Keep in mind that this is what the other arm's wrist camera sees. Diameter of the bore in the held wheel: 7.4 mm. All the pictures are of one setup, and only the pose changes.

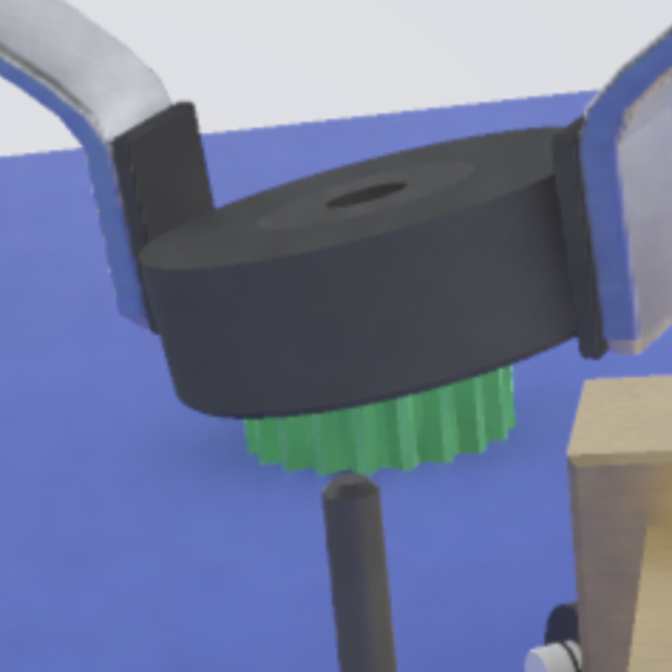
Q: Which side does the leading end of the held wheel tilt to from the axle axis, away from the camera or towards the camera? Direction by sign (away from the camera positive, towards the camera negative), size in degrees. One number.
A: -1
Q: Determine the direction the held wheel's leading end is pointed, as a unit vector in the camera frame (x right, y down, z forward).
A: [0.27, 0.93, 0.24]
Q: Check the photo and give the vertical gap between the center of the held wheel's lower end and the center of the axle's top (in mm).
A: 13.4 mm

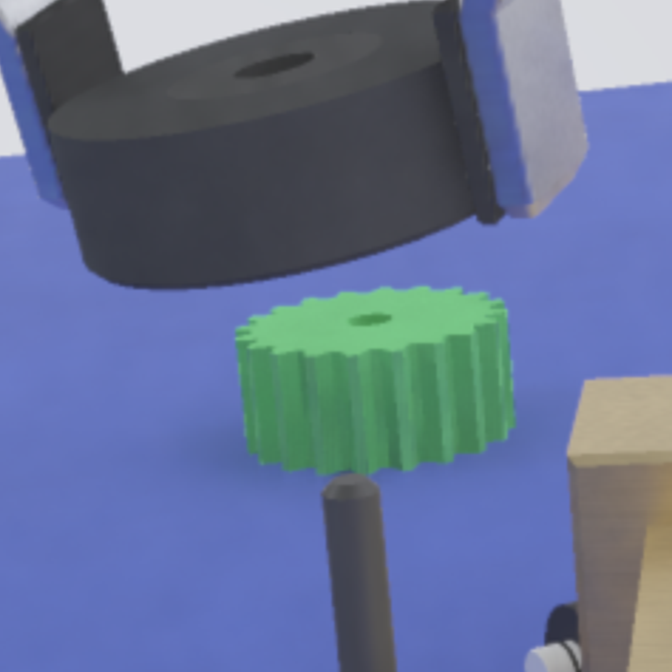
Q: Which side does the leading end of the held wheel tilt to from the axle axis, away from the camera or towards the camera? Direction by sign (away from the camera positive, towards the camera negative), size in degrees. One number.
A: 3
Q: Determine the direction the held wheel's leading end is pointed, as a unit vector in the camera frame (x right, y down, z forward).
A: [0.25, 0.91, 0.33]
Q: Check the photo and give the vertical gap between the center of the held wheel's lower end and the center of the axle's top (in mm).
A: 24.8 mm

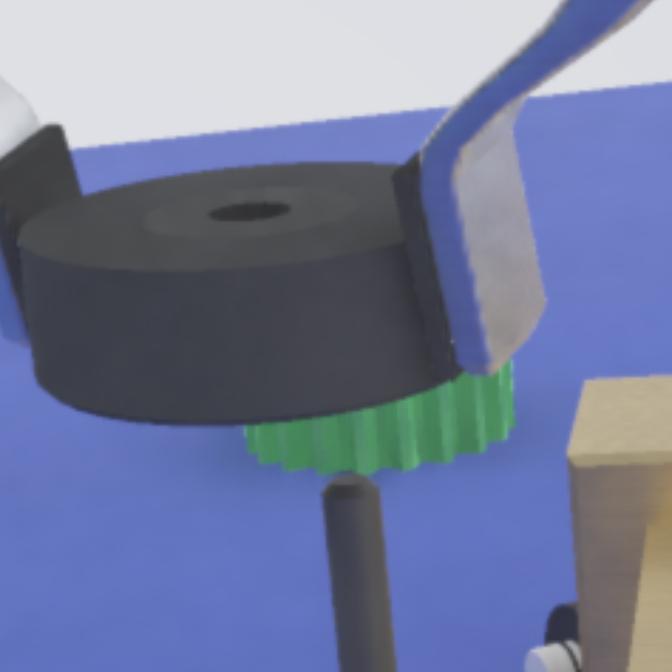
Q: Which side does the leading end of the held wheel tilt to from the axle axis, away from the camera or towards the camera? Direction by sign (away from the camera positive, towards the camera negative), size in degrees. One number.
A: 2
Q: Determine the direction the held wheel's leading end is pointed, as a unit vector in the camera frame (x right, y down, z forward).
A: [0.10, 0.94, 0.32]
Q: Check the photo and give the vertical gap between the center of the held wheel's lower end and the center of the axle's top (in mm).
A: 12.6 mm

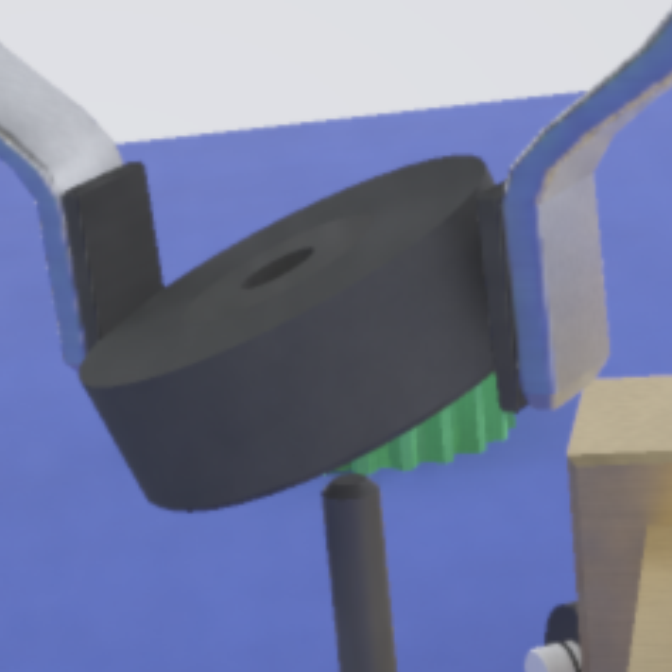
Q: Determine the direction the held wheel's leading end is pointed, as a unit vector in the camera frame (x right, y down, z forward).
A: [0.48, 0.84, 0.24]
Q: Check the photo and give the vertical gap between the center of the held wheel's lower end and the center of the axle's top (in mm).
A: 7.5 mm

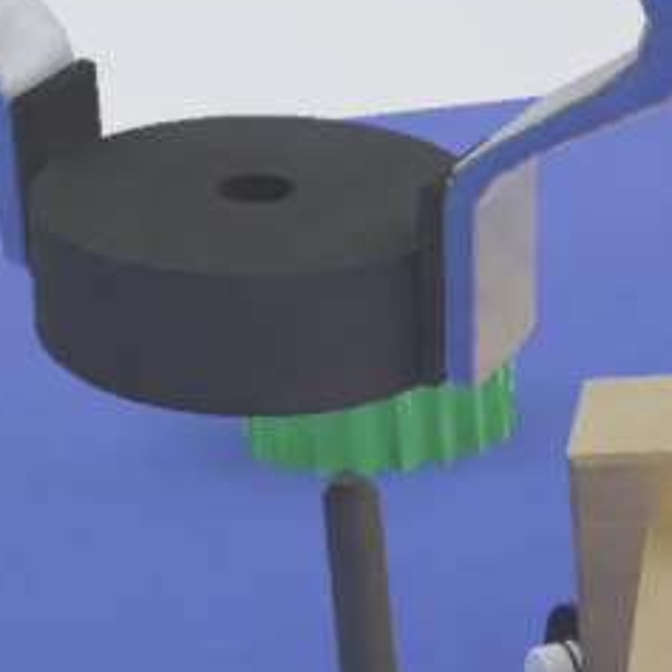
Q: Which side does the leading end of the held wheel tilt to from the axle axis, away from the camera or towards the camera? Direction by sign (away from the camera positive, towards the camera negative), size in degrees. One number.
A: 10
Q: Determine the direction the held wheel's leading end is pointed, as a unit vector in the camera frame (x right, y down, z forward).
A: [0.03, 0.88, 0.47]
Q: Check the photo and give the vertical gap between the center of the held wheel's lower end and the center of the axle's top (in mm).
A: 13.7 mm

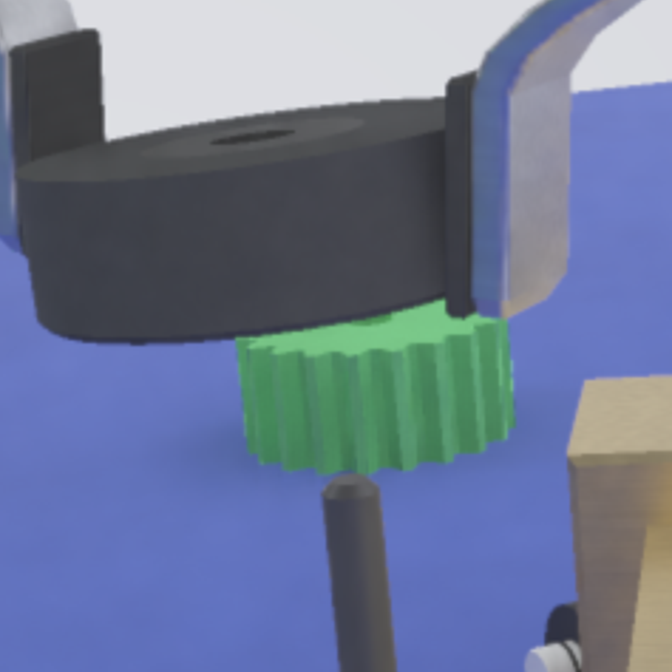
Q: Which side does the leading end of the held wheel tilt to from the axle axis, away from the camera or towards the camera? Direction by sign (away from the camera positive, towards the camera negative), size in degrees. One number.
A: -3
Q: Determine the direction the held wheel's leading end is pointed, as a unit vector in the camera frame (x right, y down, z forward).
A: [0.15, 0.96, 0.24]
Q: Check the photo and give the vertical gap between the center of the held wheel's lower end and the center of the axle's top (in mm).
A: 19.9 mm

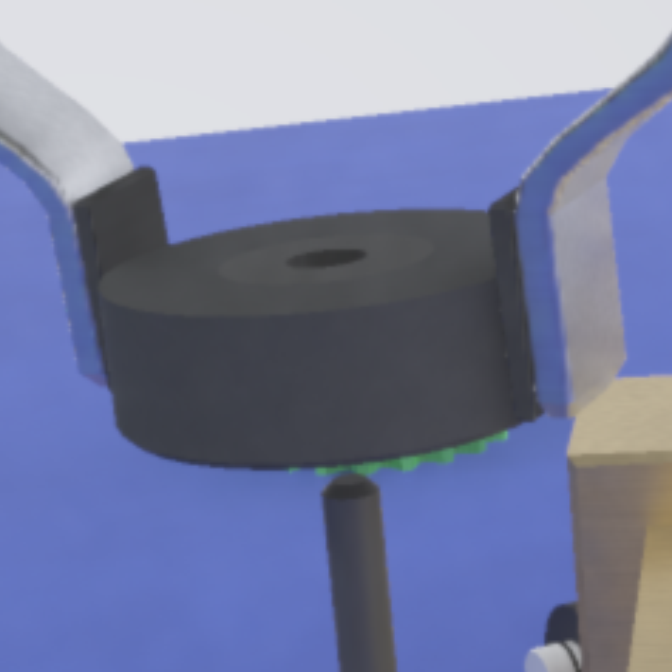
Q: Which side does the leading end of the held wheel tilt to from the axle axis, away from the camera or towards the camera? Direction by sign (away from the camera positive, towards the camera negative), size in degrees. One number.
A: 0
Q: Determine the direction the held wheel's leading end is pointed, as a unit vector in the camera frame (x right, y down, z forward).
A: [0.13, 0.95, 0.29]
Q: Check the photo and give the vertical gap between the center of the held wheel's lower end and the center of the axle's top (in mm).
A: 7.3 mm
